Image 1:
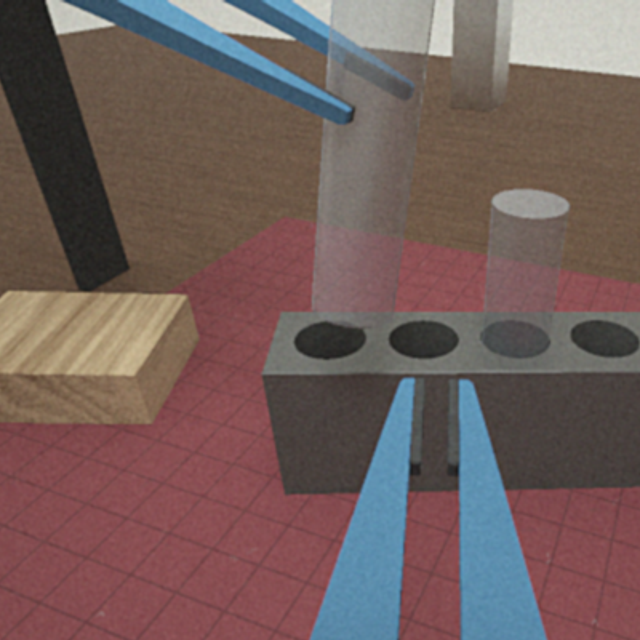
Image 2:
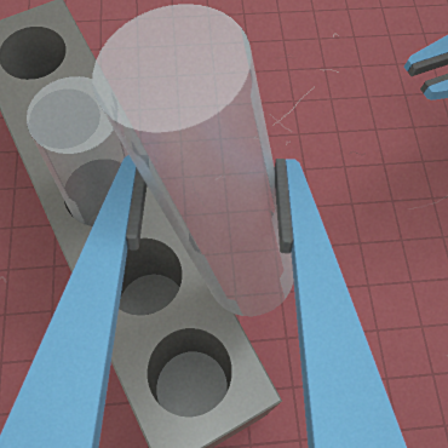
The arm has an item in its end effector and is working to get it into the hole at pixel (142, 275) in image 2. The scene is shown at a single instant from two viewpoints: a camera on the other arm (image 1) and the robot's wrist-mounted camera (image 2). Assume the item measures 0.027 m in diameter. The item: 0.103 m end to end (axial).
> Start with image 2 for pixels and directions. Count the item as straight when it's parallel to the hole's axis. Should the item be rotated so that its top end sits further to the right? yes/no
yes
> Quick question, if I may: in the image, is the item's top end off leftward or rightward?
It is off 11.2° leftward.
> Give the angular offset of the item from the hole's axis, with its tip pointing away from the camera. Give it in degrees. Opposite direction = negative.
-4.1
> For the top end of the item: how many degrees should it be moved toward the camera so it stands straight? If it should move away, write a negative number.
+4.1°
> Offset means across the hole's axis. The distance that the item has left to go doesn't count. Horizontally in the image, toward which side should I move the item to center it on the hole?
The left.
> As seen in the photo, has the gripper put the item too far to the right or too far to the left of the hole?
It has put it too far to the right.
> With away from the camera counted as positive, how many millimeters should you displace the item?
10.6 mm
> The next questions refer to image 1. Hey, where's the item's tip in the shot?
(352, 313)
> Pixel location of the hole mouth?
(423, 338)
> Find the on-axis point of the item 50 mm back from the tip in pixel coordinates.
(368, 157)
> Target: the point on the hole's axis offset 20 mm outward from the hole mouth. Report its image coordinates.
(424, 294)
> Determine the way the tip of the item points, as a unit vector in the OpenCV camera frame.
[-0.17, 0.87, 0.47]
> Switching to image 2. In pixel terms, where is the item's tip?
(251, 274)
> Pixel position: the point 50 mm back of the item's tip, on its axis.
(224, 203)
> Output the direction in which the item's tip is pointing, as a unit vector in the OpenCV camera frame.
[0.16, 0.50, 0.85]
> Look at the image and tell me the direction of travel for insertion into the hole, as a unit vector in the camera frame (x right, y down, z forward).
[-0.04, 0.46, 0.89]
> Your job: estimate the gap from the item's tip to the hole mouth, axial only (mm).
29.0 mm
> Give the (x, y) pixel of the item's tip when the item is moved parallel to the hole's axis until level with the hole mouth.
(245, 298)
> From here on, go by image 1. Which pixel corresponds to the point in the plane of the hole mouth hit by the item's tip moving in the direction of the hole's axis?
(357, 382)
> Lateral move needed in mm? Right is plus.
25.5 mm
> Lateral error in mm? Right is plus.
-25.5 mm
